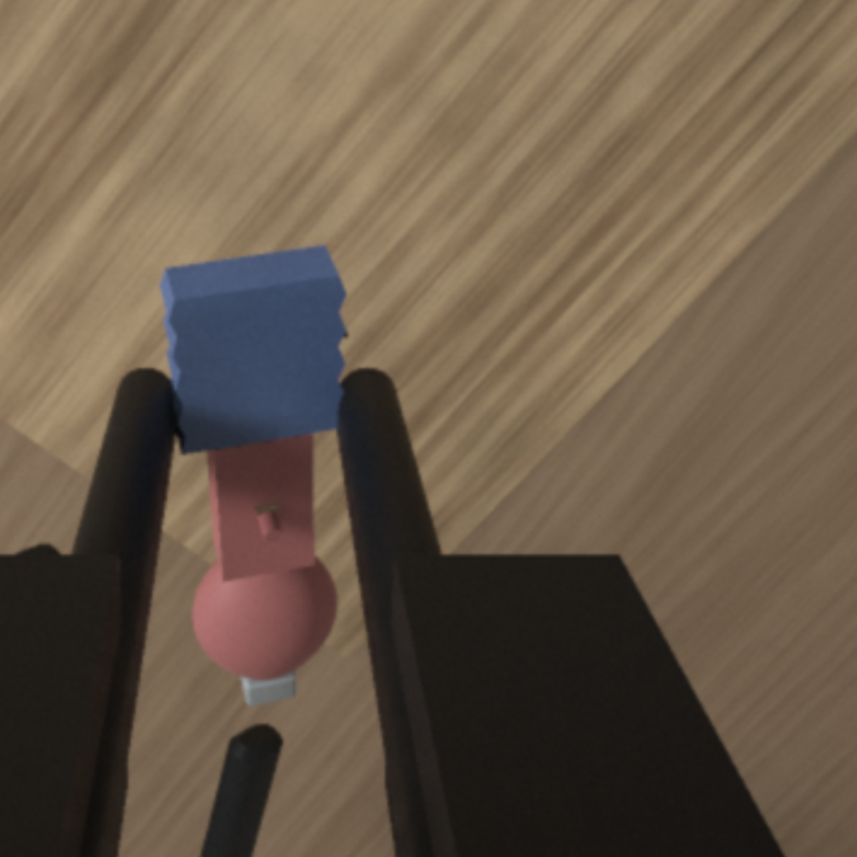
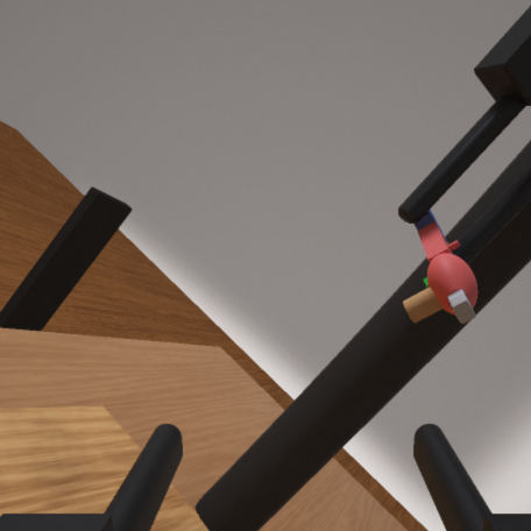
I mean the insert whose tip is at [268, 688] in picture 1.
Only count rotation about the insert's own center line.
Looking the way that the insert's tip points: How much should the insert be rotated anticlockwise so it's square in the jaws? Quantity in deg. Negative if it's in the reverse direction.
-12

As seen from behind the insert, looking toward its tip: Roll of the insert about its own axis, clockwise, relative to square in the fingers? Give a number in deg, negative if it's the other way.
-12
